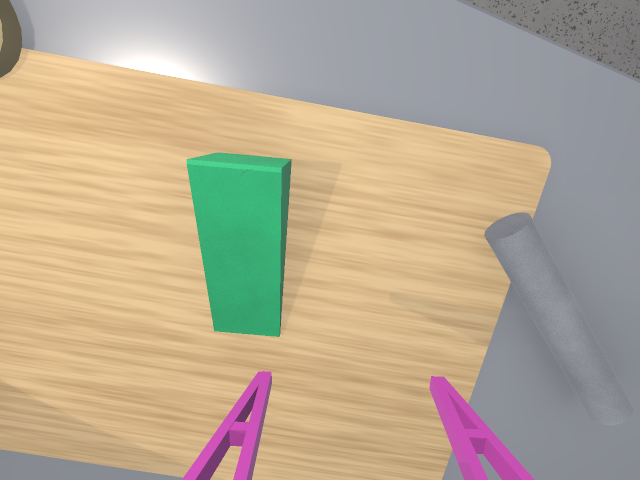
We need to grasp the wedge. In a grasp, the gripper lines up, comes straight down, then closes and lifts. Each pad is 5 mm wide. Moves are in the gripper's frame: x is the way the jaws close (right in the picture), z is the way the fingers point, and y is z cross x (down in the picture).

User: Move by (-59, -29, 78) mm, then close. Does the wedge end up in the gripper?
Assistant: No.
